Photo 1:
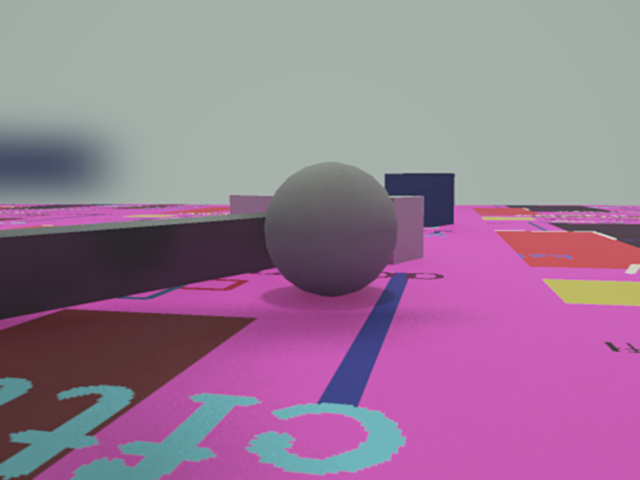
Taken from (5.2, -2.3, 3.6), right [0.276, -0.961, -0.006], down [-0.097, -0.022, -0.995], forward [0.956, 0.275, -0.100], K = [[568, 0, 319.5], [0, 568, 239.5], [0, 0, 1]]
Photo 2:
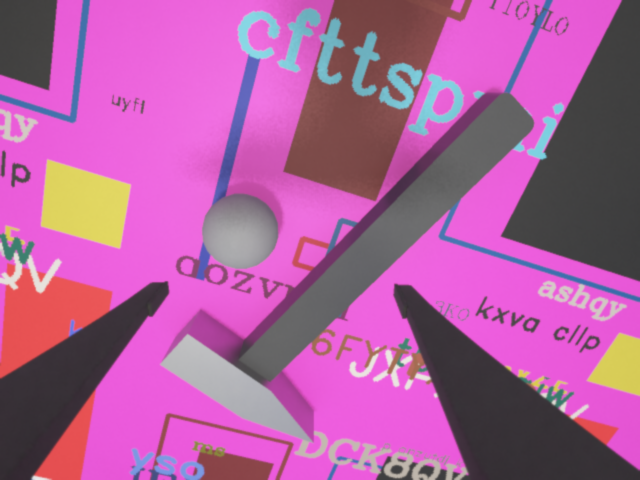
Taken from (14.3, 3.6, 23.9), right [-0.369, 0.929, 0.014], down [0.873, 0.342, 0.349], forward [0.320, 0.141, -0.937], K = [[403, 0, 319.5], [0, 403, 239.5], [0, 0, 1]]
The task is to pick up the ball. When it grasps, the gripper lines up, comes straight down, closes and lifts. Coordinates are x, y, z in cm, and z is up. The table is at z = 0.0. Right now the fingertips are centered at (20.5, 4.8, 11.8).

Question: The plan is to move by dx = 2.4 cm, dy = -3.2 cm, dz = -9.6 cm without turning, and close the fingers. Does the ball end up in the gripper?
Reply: Yes.

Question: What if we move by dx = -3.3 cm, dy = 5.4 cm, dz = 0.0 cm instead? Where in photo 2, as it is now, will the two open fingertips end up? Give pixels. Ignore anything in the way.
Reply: (358, 256) and (585, 258)

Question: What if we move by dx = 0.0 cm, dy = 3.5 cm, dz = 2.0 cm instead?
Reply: (261, 356) and (511, 358)

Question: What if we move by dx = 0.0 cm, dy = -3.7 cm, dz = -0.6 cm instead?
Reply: (64, 242) and (290, 245)

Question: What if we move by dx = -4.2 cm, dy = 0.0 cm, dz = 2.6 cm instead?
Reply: (176, 191) and (486, 195)
